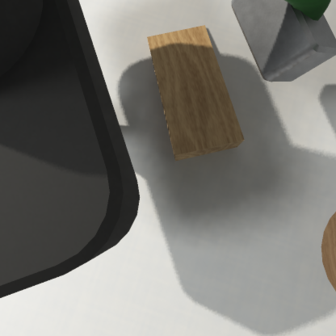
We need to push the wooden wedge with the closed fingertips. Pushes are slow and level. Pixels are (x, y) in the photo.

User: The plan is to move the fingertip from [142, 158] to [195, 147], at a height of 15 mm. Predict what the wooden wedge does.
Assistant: It slides, and turns counterclockwise by about 20° (seen from above).
